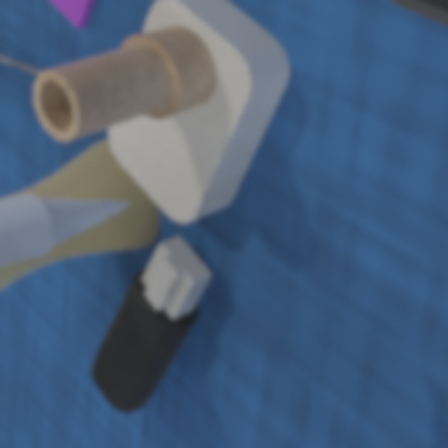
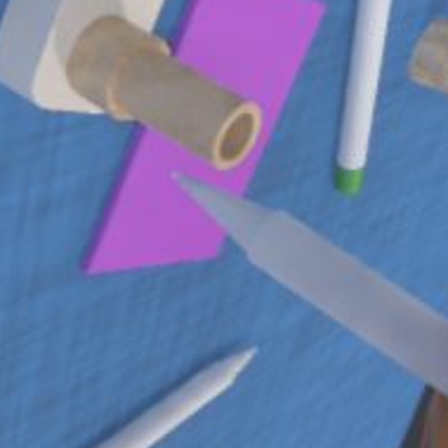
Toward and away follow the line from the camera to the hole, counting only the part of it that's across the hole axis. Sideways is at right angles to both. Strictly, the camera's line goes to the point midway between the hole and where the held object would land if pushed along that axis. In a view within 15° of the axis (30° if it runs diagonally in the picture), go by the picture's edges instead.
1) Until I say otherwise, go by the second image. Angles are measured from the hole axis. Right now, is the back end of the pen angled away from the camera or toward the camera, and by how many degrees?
Away from the camera, 6.2 degrees
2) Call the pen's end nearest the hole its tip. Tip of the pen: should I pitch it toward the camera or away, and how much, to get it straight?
Away, 6.2°
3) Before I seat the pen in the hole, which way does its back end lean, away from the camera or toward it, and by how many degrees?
Away from the camera, by 6.2 degrees.
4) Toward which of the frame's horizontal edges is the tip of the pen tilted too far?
Toward the top edge
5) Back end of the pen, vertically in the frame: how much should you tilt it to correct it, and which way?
2.4°, up
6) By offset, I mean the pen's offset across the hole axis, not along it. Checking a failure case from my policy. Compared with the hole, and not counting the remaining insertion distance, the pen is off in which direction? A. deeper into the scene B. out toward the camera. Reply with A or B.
B
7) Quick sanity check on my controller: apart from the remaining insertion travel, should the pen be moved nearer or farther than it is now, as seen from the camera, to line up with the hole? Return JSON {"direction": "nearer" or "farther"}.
{"direction": "farther"}
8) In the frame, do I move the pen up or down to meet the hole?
up
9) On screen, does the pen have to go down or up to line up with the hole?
Up
